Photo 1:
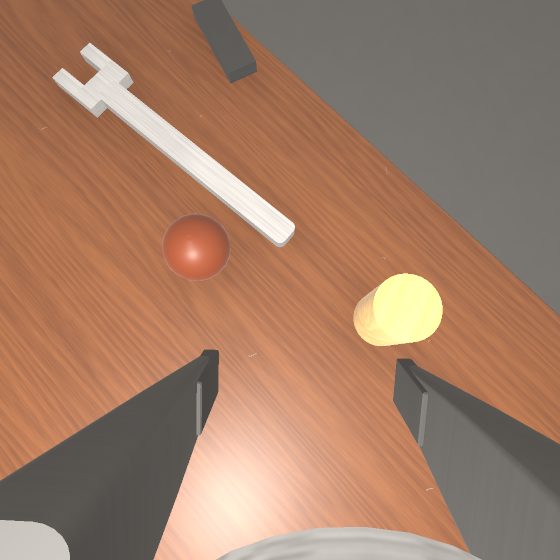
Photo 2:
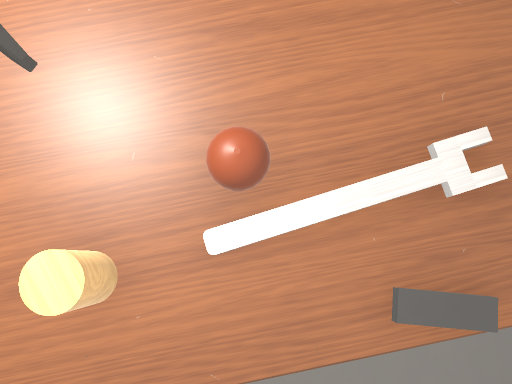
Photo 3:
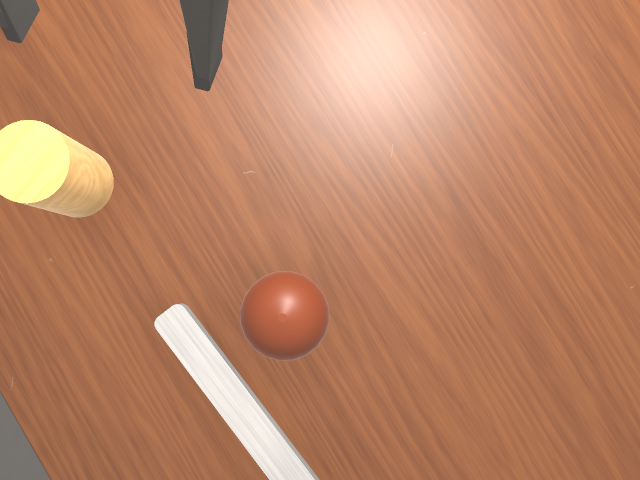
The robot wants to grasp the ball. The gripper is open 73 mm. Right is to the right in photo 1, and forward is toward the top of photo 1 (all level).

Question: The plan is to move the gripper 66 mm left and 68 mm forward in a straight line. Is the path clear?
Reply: Yes.
